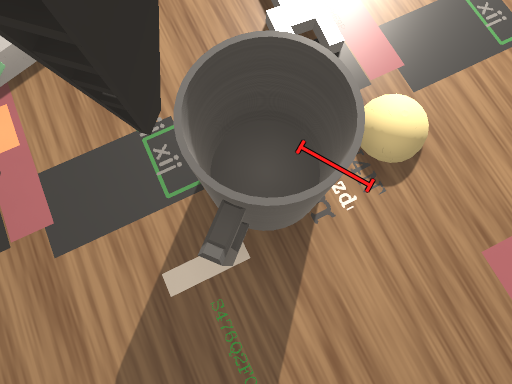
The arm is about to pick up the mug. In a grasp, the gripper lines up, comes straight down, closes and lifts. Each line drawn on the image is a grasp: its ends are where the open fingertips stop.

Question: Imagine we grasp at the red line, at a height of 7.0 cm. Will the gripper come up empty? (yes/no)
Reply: no
